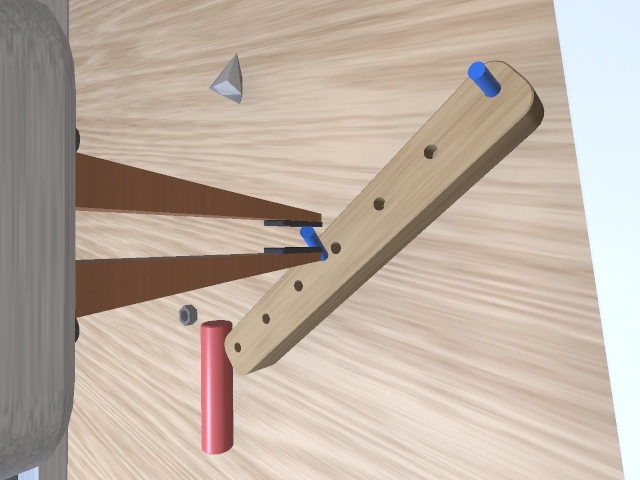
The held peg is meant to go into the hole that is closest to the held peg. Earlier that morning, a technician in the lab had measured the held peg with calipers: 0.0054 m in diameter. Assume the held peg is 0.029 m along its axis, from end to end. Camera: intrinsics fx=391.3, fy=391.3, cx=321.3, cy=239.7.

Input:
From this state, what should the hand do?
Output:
Swing the held peg's back end 19 deg down in the image and 26 deg away from the camera, pivoting on its tip. Shift the held peg 3.2 mm up in the image. Then guide it straight in.

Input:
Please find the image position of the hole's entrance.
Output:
(335, 248)

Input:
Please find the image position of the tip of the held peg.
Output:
(322, 255)

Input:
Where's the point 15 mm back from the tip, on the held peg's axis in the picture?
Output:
(315, 244)

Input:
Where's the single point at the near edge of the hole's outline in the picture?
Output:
(340, 247)

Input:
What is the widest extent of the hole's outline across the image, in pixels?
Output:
12 px

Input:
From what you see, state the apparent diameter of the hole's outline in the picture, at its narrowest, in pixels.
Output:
10 px

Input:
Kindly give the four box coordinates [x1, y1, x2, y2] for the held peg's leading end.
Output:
[316, 249, 328, 261]

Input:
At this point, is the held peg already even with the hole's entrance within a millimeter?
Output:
No

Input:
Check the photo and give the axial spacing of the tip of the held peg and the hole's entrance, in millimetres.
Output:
9.9 mm

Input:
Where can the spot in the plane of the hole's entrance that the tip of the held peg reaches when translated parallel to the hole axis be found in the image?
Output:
(335, 254)

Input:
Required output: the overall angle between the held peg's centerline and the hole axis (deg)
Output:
32 deg
